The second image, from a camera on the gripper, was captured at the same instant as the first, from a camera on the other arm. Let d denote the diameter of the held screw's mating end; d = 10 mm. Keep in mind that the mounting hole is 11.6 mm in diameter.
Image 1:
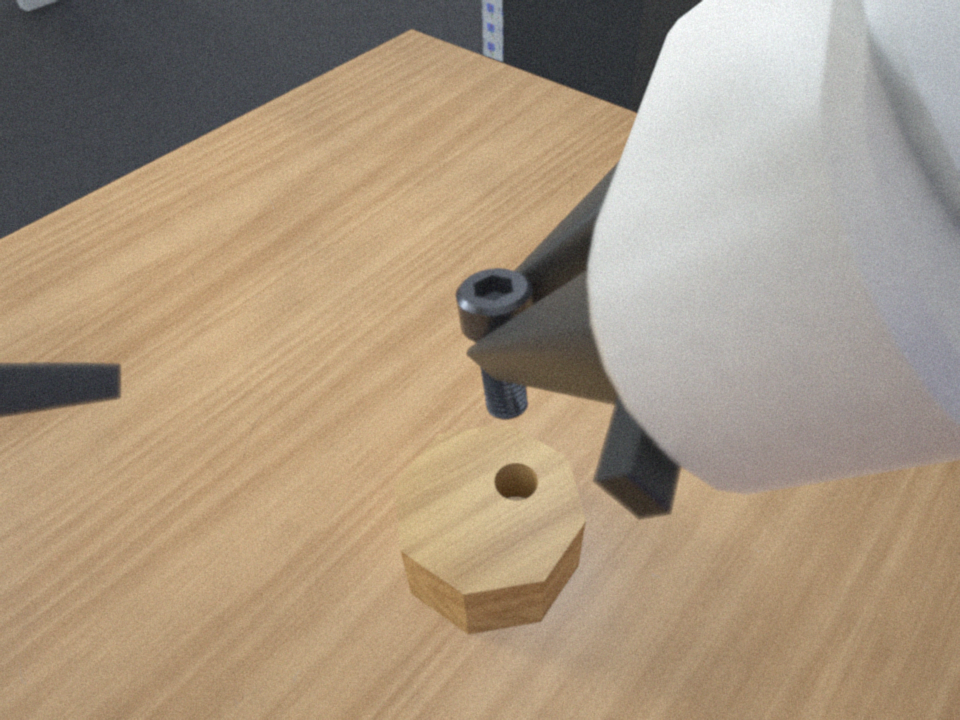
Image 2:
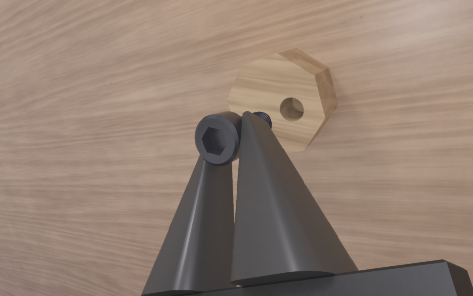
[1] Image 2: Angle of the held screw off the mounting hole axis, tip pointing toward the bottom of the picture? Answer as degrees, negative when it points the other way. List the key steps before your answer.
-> Tip at x=260, y=124
30 mm back along its center line: x=220, y=139
If it were straight, that would be at x=219, y=152
The difference has a component of 13.1 px toward the top of the picture
At about 3.04 px/mm, that's 13.1 / 3.04 = 4.3 mm
Its tail end leans asin(4.3 / 30) = 8° that way, so its tip points toward the bottom of the picture
Answer: 8
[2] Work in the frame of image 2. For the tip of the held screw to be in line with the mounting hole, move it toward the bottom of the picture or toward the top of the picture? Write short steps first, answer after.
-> Tip at x=260, y=124, mounting hole at x=291, y=109
Gap along the axis ≈ 31.1 mm
Pushed straight in, it lands at x=289, y=104
Its miss has a component of 4.4 px toward the top of the picture
Scale that way ≈ 2.11 px/mm
Offset = 4.4 / 2.11 = 2.1 mm
Answer: Down
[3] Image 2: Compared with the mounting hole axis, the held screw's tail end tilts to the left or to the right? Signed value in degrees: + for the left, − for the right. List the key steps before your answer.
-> Tip at x=260, y=124
30 mm back along its center line: x=220, y=139
If it were straight, that would be at x=219, y=152
The difference has a component of 0.4 px to the right
At about 2.88 px/mm, that's 0.4 / 2.88 = 0.1 mm
Its tail end leans asin(0.1 / 30) = 0° that way
Answer: 0
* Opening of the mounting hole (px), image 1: x=516, y=481
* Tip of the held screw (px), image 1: x=507, y=405
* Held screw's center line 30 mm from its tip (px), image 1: x=494, y=301
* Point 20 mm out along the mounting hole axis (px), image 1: x=516, y=437
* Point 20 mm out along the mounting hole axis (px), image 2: x=274, y=121
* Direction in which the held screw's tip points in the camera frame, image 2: [0.47, -0.21, 0.86]
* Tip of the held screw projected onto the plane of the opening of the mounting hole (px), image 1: x=507, y=478
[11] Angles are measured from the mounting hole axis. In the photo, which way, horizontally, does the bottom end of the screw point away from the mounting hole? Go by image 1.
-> Right
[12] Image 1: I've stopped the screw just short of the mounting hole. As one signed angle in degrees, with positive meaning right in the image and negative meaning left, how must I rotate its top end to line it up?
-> 5°
